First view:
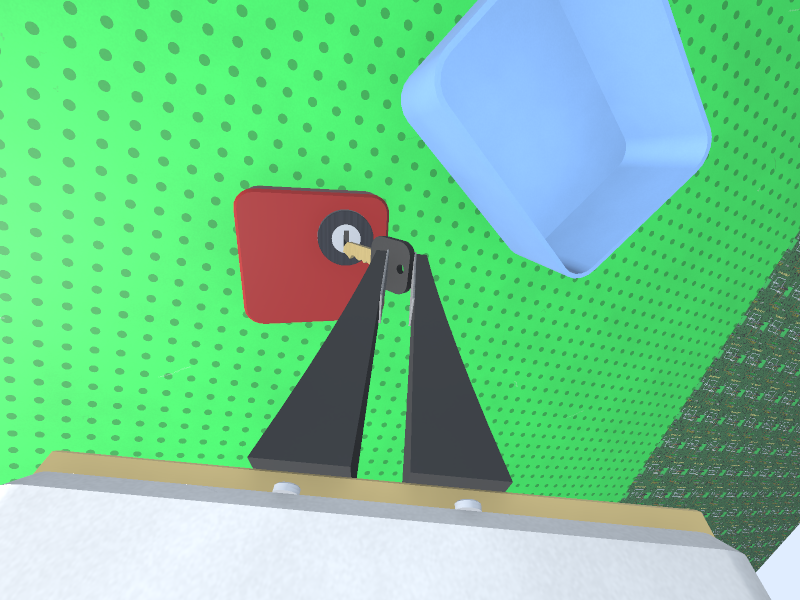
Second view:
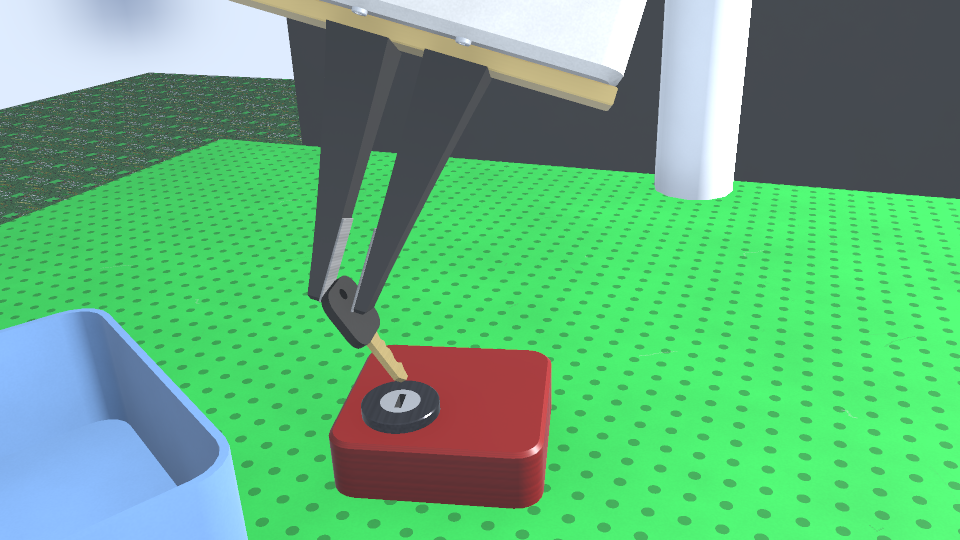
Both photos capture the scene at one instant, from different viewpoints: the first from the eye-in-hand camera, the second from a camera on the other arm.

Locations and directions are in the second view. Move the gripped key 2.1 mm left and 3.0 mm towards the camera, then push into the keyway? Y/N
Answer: No. Swing the gripped key's rear end 31° right and 11° towards the camera, pivoting on its tip. Then make that move, and push it straight in.
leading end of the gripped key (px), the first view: [345, 249]
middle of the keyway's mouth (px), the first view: [346, 239]
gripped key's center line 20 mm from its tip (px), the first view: [373, 258]
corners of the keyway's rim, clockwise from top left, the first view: [343, 230], [348, 230], [348, 247], [343, 247]
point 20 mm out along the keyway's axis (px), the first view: [351, 248]
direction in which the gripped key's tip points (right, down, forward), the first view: [-0.74, -0.31, 0.60]
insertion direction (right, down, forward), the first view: [-0.25, -0.37, 0.90]
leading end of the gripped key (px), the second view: [404, 379]
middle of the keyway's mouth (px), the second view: [400, 400]
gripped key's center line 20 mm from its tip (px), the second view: [370, 335]
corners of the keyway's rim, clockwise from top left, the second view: [399, 394], [406, 394], [401, 407], [394, 407]
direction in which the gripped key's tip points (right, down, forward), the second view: [0.56, 0.79, 0.25]
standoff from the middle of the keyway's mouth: 6.8 mm
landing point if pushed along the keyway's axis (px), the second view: [405, 395]
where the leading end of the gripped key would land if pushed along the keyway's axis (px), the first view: [343, 245]
